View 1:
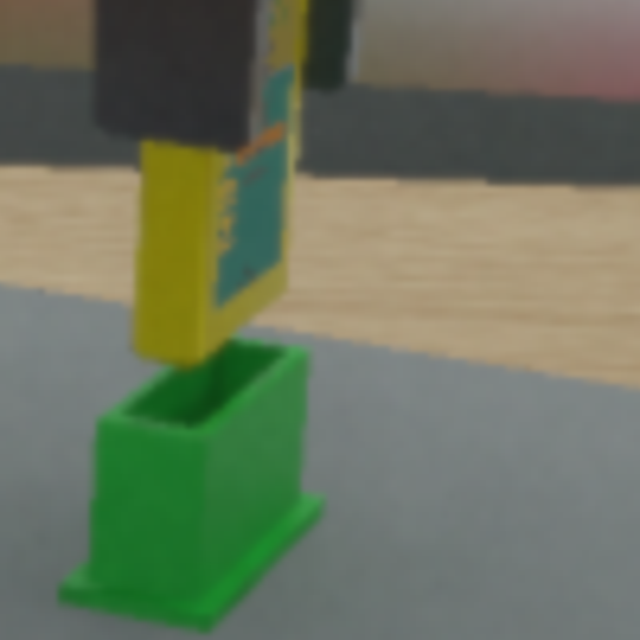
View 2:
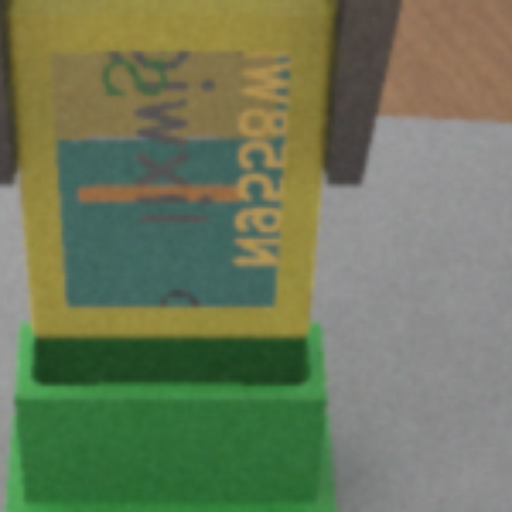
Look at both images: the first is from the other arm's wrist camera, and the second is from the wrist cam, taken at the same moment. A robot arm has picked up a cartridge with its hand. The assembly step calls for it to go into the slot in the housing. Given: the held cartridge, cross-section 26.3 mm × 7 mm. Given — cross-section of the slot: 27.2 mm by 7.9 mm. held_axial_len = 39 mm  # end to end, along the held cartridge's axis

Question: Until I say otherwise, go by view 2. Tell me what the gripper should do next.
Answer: It's lined up and straight, so guide it straight in.
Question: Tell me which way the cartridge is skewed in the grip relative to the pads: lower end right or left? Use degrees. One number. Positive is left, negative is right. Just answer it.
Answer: 0.0
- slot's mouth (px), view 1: [207, 380]
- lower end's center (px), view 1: [210, 330]
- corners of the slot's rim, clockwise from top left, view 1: [116, 414], [216, 336], [291, 349], [197, 429]
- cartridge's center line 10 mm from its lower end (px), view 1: [216, 230]
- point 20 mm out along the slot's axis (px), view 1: [219, 179]
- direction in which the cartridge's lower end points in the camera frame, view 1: [-0.05, 0.97, 0.24]
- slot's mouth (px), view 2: [170, 356]
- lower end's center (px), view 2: [170, 319]
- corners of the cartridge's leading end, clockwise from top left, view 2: [46, 304], [294, 304], [297, 337], [44, 337]
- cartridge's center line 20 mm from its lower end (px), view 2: [170, 158]
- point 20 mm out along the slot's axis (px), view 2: [170, 201]
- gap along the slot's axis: 5 mm
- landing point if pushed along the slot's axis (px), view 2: [170, 356]
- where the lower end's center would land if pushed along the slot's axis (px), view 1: [207, 380]
